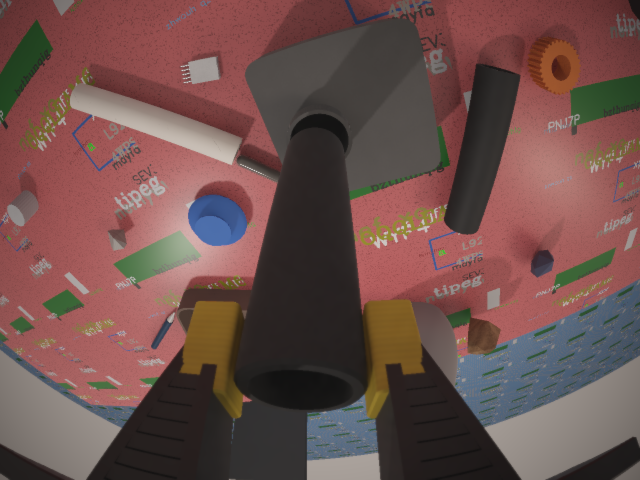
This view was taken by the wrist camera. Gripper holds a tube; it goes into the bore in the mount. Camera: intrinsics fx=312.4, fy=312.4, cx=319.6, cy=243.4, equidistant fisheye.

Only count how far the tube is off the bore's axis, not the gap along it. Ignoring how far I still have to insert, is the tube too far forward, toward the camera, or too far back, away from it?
It's too far back.

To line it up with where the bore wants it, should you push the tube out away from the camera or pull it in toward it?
Pull in

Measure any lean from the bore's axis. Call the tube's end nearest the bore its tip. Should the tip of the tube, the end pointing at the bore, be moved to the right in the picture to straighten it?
No

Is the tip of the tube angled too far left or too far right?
Too far right

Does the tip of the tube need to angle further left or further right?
Further left

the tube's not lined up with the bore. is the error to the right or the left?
to the left
